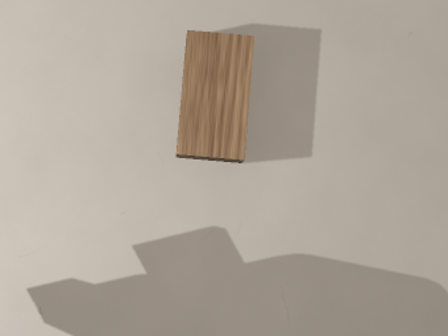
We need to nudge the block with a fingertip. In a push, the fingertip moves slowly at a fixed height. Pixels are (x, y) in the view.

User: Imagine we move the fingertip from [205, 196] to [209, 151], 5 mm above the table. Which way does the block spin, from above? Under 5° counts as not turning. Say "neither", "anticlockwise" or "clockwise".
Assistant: neither
